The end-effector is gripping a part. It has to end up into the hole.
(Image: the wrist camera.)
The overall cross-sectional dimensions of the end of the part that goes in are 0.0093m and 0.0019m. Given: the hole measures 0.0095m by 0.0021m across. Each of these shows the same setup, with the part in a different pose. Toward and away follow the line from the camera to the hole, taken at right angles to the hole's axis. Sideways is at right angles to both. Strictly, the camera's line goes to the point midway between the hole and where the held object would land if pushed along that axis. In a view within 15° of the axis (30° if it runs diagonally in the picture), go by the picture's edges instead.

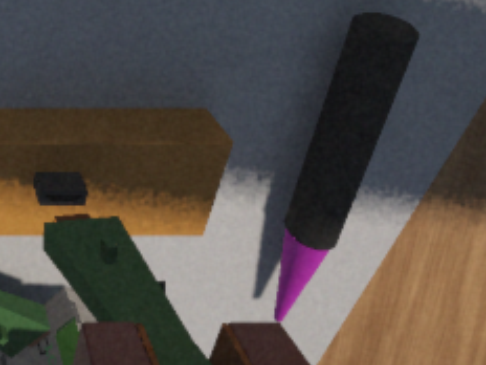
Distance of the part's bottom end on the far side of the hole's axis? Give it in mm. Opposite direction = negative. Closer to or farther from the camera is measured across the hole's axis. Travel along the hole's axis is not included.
0.0
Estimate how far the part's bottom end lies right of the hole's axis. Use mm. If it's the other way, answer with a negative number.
0.0
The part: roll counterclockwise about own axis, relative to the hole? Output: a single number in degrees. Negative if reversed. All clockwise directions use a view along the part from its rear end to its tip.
0
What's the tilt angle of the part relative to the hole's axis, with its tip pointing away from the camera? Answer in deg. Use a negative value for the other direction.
10
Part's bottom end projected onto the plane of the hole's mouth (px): [63, 198]

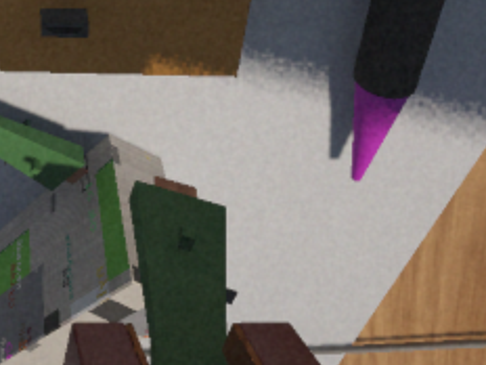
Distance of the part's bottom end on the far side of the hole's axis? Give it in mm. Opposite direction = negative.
27.9
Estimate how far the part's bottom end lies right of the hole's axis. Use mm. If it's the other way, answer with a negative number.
19.4
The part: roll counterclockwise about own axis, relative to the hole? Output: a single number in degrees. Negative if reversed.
-10
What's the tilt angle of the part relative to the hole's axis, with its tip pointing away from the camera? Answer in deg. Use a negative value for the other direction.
5
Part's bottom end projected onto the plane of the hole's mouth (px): [152, 98]

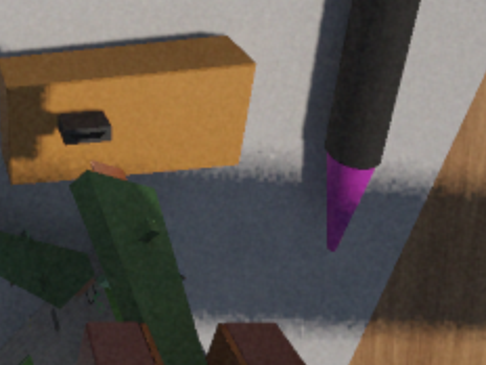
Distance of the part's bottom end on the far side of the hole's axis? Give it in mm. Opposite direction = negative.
-1.5
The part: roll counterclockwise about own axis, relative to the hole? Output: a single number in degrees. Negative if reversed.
-30
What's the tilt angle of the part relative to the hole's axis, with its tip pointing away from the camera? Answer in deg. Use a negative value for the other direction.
-10
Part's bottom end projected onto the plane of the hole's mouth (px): [87, 131]

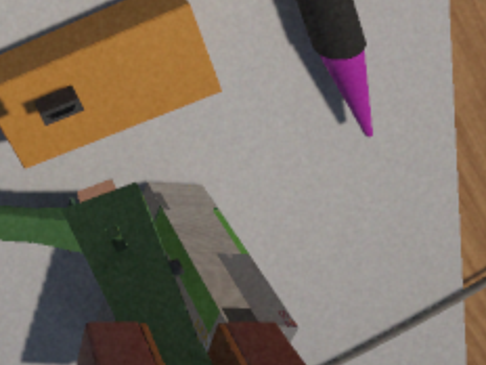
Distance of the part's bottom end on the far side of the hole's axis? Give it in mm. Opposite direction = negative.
0.0
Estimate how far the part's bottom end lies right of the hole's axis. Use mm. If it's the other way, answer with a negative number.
0.0
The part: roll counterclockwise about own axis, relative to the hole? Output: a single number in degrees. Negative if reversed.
0
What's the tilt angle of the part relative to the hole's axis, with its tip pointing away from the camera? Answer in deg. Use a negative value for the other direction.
0
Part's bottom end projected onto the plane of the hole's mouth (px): [61, 112]

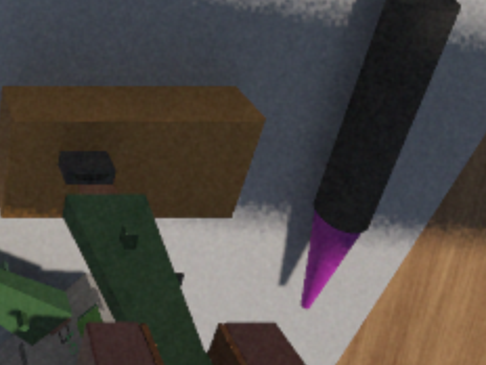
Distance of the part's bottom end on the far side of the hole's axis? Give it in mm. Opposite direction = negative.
0.0
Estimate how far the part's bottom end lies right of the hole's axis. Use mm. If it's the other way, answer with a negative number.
0.0
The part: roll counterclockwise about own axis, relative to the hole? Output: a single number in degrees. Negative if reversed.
0
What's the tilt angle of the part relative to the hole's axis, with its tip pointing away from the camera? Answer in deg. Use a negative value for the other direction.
0
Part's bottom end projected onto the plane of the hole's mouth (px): [90, 176]

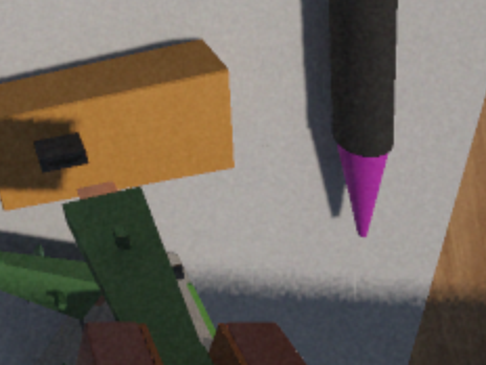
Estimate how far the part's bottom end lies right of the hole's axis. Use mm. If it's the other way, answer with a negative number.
5.1
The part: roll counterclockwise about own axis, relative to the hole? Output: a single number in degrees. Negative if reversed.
1
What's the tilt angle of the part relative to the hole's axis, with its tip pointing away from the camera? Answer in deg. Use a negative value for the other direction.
1
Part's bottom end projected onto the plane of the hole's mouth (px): [84, 160]

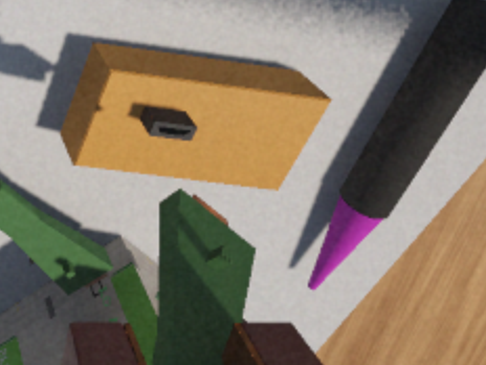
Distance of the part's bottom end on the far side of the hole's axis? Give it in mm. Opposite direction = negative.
0.9
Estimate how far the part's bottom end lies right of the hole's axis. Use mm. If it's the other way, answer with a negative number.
-3.5
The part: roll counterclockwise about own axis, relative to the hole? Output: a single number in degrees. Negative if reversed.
-18
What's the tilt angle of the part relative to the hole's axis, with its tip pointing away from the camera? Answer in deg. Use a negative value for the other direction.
21
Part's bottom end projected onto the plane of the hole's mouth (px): [163, 139]

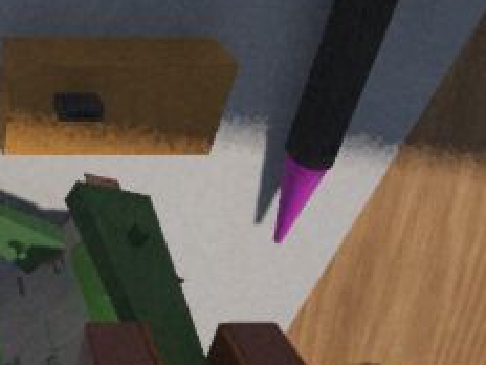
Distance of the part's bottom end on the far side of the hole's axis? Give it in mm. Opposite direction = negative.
-2.4
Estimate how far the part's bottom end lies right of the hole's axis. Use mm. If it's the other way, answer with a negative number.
-2.9
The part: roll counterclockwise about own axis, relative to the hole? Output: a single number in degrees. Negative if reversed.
-16
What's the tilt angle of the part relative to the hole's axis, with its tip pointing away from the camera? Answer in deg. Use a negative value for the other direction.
-3
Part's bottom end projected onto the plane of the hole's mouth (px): [69, 112]
